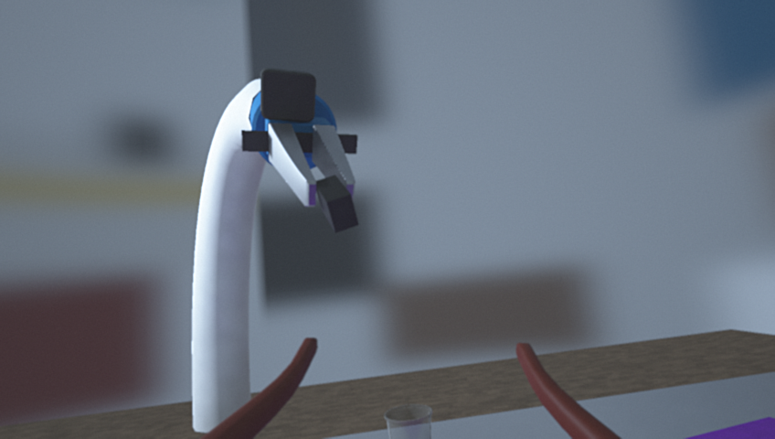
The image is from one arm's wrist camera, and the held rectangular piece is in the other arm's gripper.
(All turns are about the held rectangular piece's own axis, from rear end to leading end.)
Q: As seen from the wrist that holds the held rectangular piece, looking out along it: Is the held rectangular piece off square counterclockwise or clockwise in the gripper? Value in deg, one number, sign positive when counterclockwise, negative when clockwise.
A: -17

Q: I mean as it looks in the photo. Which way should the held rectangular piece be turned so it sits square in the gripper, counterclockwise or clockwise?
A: Clockwise

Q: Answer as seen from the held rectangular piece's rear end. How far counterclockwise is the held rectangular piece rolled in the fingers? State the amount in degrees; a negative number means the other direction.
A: -17

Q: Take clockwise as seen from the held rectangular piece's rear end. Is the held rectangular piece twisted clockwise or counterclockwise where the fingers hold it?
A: Clockwise
